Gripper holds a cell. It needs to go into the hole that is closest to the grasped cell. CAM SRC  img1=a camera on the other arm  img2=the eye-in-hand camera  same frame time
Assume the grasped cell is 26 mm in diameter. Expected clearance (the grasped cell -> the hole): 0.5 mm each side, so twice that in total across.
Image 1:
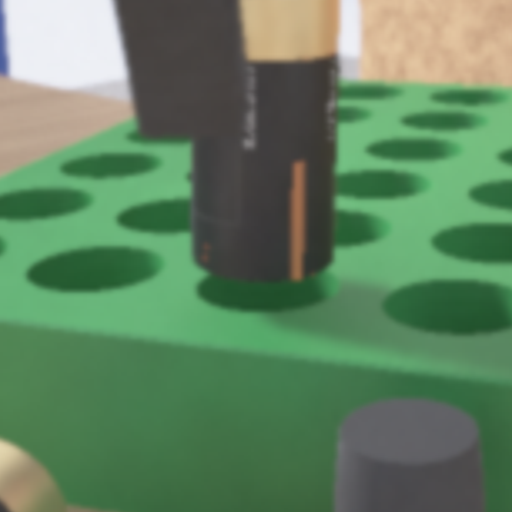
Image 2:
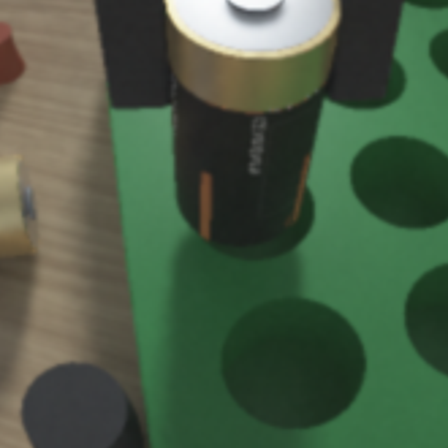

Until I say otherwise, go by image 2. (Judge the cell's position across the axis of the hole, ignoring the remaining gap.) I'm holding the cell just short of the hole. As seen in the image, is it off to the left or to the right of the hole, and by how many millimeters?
To the left, 3 mm
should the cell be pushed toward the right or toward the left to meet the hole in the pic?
toward the right
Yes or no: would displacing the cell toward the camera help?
No
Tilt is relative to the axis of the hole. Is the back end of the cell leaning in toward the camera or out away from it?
toward
